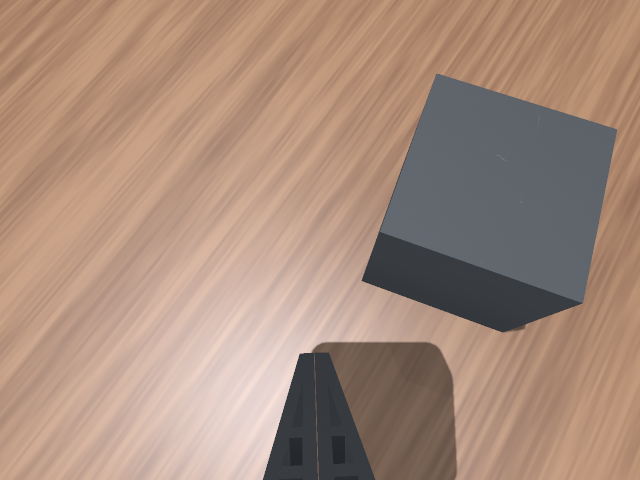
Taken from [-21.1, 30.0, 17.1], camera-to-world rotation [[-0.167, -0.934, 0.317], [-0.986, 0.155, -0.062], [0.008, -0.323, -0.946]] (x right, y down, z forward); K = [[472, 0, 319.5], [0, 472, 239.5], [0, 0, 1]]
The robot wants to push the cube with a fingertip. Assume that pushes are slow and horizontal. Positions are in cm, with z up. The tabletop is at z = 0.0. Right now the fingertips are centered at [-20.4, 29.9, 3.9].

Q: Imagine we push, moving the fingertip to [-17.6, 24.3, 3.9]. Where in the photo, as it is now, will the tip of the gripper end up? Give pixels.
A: [487, 243]

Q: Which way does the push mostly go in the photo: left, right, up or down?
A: right

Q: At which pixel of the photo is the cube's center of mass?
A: [472, 214]

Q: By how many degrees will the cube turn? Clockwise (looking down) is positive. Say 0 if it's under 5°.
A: -16

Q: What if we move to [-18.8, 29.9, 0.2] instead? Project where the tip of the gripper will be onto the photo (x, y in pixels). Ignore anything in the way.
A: [307, 331]
